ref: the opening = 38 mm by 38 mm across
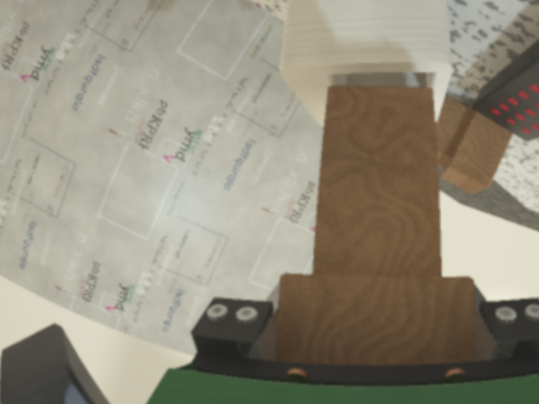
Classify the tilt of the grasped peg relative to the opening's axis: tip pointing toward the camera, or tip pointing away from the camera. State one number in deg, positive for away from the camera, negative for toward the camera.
+15
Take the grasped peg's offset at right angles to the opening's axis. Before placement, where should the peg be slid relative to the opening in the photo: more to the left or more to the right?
It should be slid more to the right.
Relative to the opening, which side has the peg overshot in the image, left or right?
Left
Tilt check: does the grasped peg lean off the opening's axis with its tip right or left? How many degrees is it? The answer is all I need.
right, 1 degree
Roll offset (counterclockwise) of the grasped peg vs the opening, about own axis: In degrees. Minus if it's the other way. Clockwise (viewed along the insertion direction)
-4
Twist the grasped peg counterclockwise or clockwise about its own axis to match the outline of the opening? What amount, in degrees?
counterclockwise, 4 degrees
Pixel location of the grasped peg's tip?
[380, 112]
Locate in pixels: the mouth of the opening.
[384, 92]
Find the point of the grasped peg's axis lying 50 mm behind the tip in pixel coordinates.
[377, 234]
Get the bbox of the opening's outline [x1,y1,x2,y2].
[329, 73, 433, 107]
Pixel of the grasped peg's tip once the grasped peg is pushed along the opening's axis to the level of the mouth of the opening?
[380, 90]
